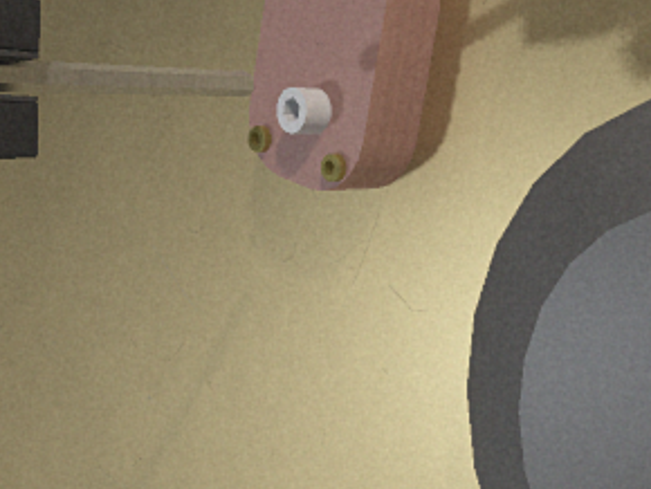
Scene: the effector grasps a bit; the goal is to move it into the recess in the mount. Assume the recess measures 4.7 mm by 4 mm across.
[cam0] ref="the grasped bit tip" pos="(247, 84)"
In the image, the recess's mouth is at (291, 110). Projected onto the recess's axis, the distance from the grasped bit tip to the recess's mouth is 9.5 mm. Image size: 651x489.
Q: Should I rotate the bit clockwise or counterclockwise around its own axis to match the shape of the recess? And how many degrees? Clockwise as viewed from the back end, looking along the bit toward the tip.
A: Can't tell exactly from this view: probably between 30° clockwise and 5° counterclockwise. A closer look or another angle would help.

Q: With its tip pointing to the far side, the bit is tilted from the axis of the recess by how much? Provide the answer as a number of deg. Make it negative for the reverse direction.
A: 4

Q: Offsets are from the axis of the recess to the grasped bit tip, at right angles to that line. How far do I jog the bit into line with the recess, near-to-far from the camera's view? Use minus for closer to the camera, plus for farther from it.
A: +2 mm

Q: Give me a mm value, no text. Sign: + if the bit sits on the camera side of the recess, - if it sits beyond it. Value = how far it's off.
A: 2

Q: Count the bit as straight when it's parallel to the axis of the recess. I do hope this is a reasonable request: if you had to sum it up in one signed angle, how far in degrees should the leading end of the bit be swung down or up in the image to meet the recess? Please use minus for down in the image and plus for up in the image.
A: -2°

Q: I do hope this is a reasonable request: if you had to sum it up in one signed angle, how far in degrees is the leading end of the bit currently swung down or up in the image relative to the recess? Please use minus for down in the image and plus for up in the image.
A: +2°

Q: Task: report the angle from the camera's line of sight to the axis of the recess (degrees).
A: 55°

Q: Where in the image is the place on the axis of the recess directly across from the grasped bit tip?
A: (237, 107)

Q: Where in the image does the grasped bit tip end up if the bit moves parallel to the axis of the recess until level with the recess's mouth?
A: (301, 87)

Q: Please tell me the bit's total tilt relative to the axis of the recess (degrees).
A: 5°
